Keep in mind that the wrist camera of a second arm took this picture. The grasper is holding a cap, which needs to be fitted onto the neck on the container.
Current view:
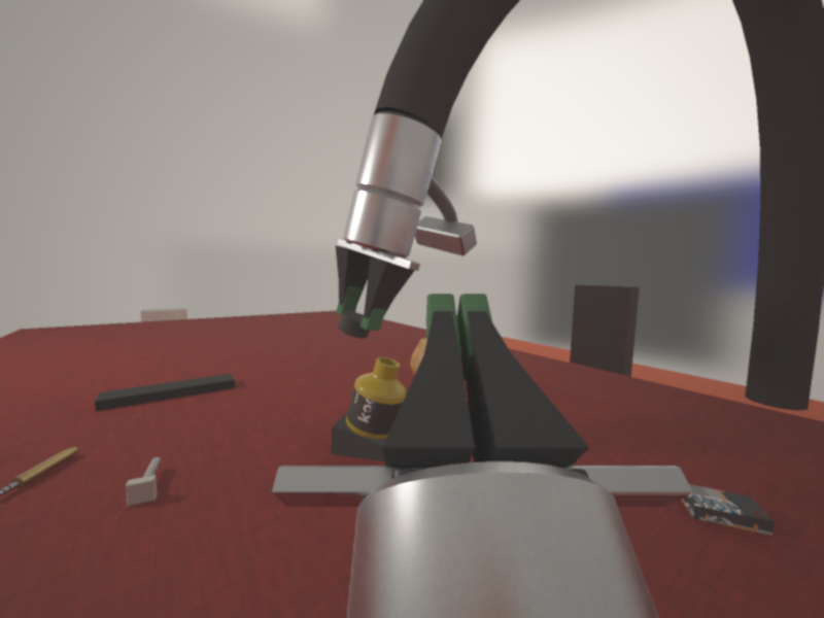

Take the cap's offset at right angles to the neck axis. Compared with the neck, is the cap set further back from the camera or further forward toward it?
Further back
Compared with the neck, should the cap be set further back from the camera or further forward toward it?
Further forward
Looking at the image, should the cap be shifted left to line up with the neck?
No
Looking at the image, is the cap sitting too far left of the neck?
Yes
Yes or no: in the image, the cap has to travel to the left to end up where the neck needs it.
No
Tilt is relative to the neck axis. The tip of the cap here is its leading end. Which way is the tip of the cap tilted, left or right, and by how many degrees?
Left, 5 degrees
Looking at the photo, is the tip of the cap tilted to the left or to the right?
To the left.
